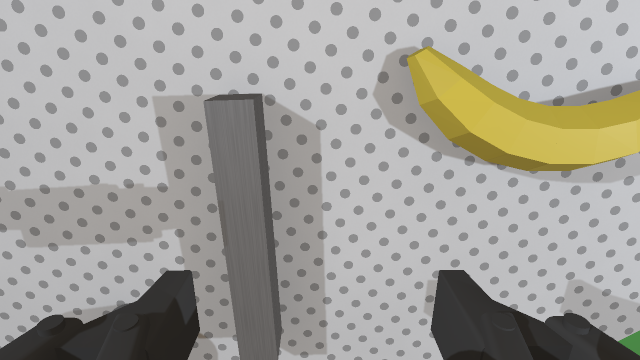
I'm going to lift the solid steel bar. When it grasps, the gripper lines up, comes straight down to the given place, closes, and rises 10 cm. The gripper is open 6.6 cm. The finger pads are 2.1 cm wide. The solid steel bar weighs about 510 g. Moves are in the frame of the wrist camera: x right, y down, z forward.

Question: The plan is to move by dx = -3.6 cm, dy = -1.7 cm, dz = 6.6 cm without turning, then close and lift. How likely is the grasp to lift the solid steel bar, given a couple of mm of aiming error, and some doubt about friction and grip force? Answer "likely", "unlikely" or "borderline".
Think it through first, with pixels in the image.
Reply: Open fingertips: (169, 215) and (310, 216)
Their height above the table: 1.7 cm
Way in: clear.
The fingers overlap it by 0.7 cm from their tips.
Width at the pads: 2.0 cm
Once gripped, the pads press on it head-on.
Weight: about 510 g
Center of mass: (250, 238), 1.5 cm horizontally from the middle of where it's gripped
The pads can hold that.
Answer: likely
